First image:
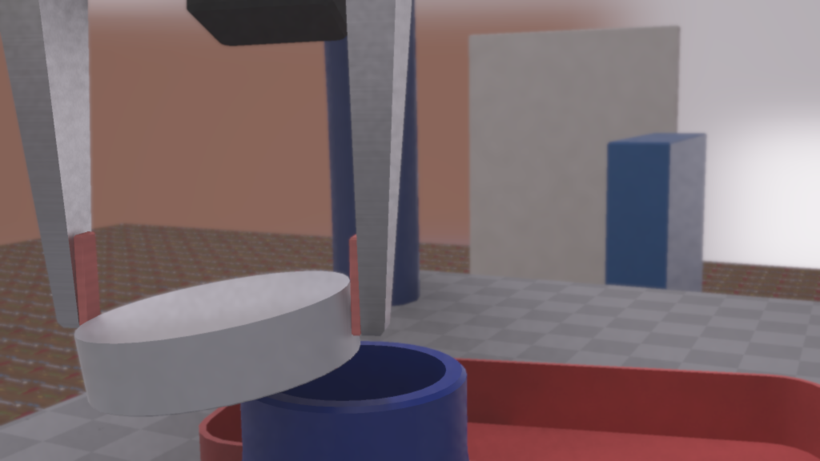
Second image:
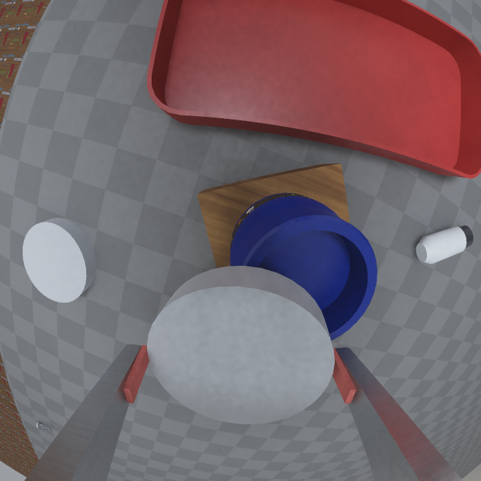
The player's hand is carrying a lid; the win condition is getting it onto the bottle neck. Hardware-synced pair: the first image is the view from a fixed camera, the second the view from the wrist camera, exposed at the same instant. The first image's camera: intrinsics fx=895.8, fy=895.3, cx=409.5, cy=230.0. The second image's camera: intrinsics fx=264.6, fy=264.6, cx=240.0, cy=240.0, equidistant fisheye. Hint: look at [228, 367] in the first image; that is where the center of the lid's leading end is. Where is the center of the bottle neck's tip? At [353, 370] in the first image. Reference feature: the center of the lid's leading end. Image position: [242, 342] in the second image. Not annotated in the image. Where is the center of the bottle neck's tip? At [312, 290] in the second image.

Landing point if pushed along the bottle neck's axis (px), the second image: [242, 333]
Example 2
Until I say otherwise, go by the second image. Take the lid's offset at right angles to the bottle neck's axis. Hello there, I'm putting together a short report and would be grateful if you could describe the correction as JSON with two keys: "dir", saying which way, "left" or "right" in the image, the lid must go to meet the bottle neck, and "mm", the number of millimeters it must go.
{"dir": "right", "mm": 29}
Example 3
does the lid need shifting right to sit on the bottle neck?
yes
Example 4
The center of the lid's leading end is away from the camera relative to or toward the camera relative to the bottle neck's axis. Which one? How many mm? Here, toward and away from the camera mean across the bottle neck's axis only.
Away, 9 mm
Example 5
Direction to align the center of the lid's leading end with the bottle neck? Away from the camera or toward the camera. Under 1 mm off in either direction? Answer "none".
Toward
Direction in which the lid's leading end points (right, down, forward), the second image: [0.11, -0.27, 0.96]
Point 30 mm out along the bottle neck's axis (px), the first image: [350, 246]
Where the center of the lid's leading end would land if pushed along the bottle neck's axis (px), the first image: [229, 391]
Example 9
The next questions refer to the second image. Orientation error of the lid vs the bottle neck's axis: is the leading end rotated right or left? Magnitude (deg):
Right, 7.9 degrees
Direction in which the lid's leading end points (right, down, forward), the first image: [0.16, 0.98, 0.13]
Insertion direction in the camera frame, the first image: [0.01, 0.99, 0.15]
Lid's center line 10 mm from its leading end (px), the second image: [239, 361]
